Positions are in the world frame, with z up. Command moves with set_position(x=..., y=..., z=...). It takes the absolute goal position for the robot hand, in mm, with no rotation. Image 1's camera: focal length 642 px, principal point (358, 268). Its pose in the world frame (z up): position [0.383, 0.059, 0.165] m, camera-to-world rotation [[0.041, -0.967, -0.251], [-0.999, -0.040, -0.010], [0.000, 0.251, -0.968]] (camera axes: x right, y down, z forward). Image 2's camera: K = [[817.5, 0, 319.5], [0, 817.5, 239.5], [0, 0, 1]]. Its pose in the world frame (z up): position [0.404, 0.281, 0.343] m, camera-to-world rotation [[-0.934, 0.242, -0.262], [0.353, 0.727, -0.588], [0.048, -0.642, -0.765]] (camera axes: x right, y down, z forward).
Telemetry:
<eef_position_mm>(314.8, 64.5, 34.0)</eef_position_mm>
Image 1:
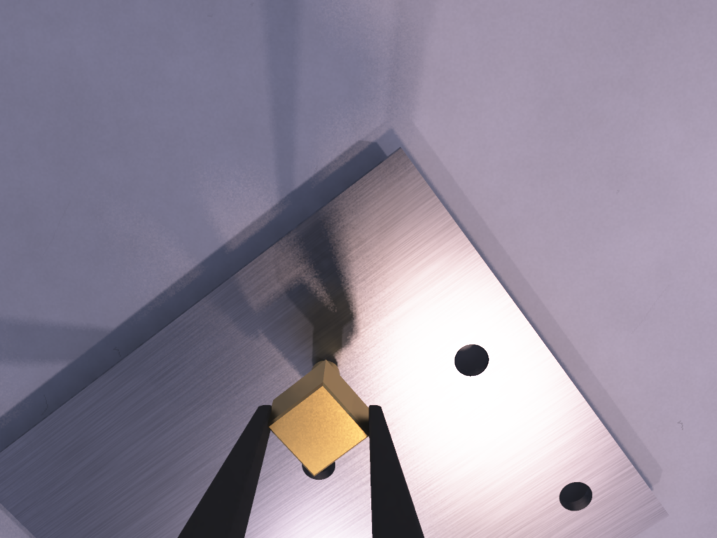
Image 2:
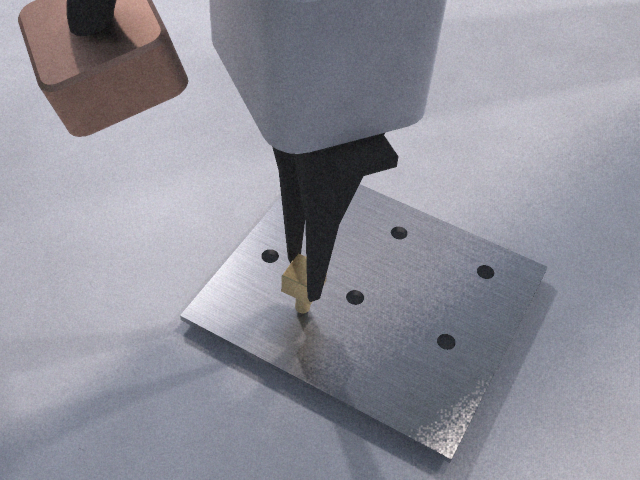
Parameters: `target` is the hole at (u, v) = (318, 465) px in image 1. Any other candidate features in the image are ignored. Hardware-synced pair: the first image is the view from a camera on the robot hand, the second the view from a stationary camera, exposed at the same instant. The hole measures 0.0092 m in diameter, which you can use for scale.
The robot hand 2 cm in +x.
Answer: set_position(x=334.8, y=64.5, z=34.0)

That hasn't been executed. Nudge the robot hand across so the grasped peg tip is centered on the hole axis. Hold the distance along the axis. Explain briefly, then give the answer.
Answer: Now at (314.8, 64.5, 34.0)
Move by (-27.9, 1.1, 0.0)
x: 314.8 - 27.9 = 286.9
y: 64.5 + 1.1 = 65.6
z: 34.0 + 0.0 = 34.0
Answer: set_position(x=286.9, y=65.6, z=34.0)
